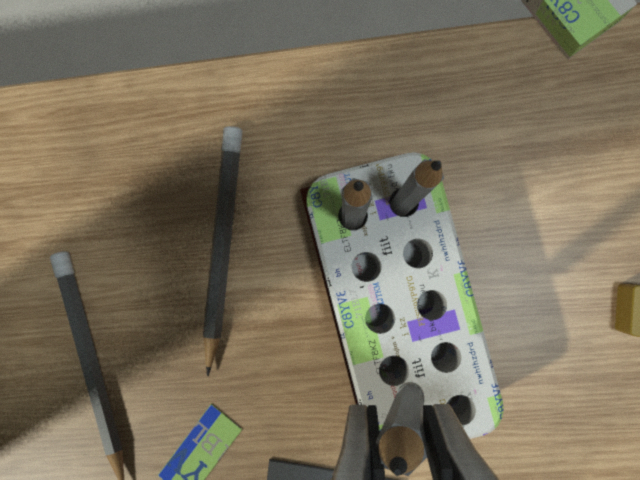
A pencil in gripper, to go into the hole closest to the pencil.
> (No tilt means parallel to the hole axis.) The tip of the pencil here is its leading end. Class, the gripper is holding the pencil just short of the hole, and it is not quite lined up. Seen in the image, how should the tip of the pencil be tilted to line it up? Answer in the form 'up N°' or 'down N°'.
up 6°

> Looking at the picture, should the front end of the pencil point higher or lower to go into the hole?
higher

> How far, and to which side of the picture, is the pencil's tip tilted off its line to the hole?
7° to the right

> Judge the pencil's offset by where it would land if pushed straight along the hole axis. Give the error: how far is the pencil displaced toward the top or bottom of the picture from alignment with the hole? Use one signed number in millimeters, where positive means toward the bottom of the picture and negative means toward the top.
+3.5 mm

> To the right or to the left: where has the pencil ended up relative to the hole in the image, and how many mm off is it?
To the right, 3.1 mm
